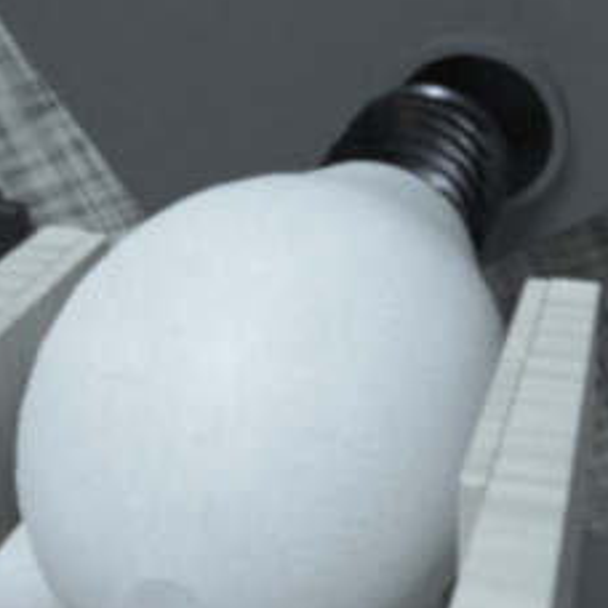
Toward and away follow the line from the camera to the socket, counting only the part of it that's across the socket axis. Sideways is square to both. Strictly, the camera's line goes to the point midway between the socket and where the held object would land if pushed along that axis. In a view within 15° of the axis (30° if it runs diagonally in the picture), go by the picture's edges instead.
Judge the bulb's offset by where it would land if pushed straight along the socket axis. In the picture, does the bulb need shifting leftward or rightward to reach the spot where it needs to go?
It needs shifting rightward.
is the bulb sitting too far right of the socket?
no
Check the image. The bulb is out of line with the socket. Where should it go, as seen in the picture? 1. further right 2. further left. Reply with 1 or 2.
1
